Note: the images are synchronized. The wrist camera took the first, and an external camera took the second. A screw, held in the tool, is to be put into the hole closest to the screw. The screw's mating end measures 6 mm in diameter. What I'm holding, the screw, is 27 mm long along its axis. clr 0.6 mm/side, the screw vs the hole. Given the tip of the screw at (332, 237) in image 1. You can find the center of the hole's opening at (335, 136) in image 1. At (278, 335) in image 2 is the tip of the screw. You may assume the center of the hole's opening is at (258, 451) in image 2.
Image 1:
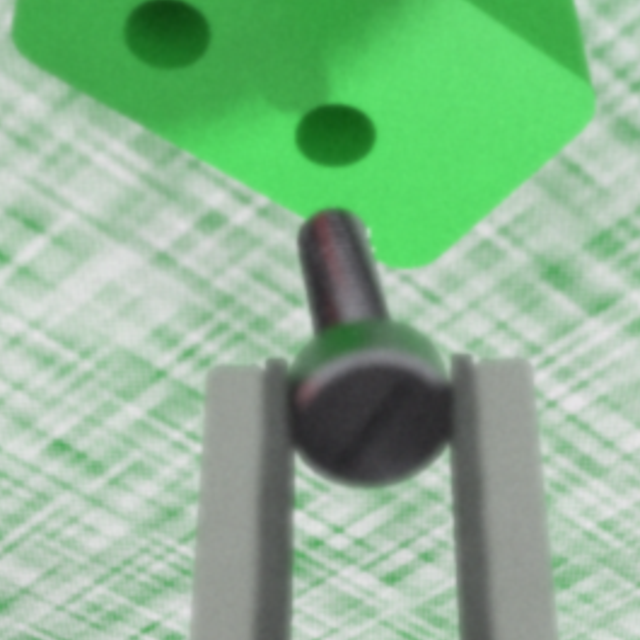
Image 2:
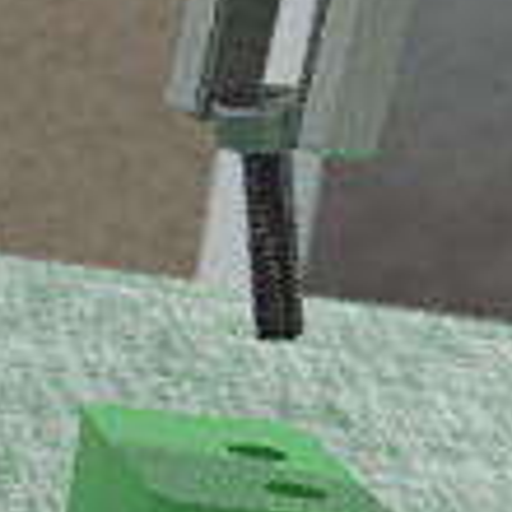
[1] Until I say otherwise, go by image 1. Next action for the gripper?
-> Swing the screw's back end 5.2° left and 14.9° away from the camera, pivoting on its tip. Move the screw 0.5 mm right. Then guide it straight in.
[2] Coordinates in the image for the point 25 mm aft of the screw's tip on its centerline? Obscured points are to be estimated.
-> (370, 405)
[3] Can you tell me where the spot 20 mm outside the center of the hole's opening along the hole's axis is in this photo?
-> (340, 296)
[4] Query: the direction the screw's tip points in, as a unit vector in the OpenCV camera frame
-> [-0.09, -0.51, 0.85]
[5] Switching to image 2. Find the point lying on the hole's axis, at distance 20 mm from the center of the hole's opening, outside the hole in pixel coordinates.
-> (287, 277)
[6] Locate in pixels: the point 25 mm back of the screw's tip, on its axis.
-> (263, 118)
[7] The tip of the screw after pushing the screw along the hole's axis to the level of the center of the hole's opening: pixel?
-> (259, 453)
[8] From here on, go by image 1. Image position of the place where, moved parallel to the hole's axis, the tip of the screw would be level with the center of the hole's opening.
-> (329, 131)
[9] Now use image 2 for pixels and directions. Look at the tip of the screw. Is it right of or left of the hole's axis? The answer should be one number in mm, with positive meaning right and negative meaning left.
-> 0.2
